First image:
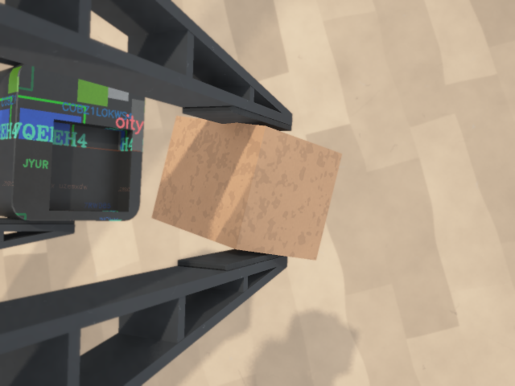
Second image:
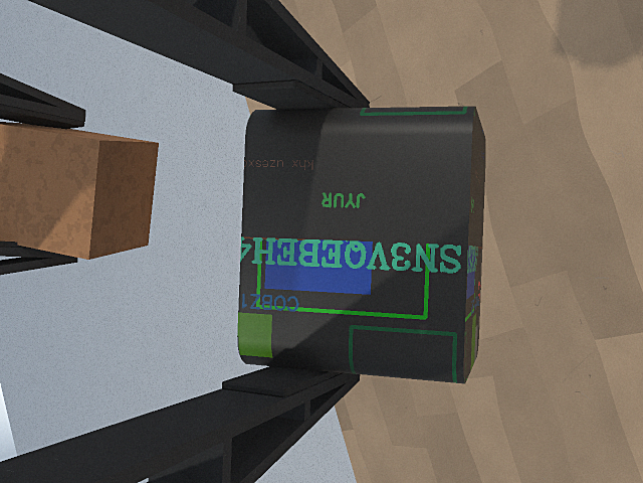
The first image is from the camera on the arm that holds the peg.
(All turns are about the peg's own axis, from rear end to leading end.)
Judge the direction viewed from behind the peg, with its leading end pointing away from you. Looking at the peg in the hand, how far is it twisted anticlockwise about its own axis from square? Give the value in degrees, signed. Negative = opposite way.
-9
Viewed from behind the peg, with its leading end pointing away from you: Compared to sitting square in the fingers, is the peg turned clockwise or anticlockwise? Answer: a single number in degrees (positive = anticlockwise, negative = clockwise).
-9
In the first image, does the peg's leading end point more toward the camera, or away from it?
away
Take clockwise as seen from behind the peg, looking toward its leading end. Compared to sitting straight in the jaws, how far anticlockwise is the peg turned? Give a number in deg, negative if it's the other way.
-9
